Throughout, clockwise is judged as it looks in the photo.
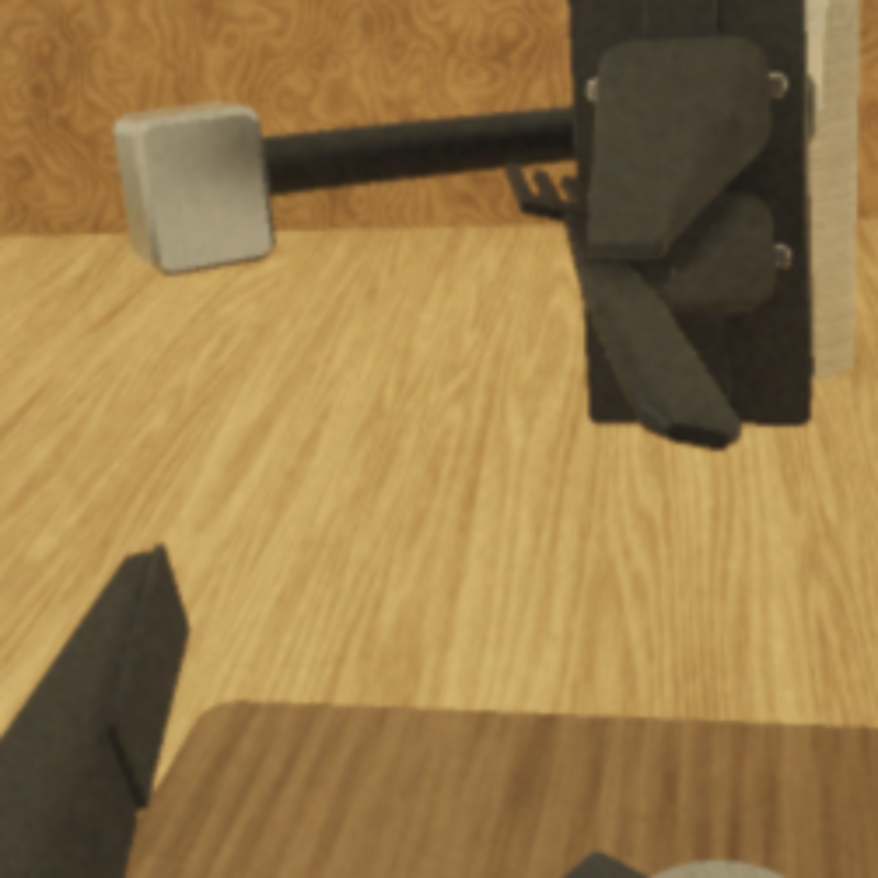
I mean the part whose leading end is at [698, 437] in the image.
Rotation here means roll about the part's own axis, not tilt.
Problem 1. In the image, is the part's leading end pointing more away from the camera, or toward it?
toward

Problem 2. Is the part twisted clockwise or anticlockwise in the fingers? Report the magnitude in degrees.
clockwise, 16°
